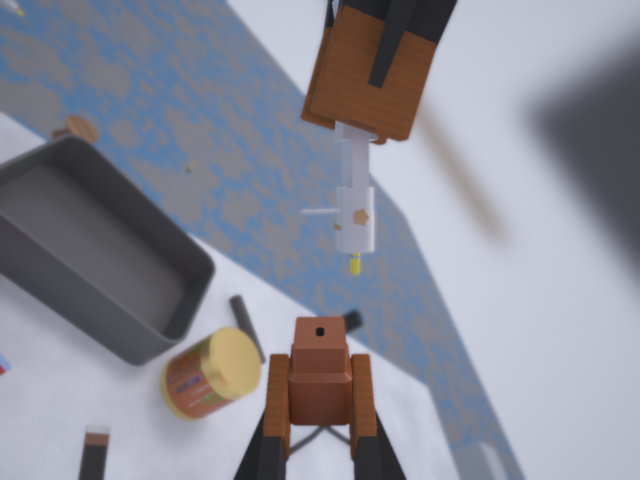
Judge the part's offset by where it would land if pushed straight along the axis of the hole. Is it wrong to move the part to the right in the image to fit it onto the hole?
Yes
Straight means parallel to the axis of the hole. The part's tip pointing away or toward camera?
toward
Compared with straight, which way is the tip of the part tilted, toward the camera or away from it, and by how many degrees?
Toward the camera, 9°
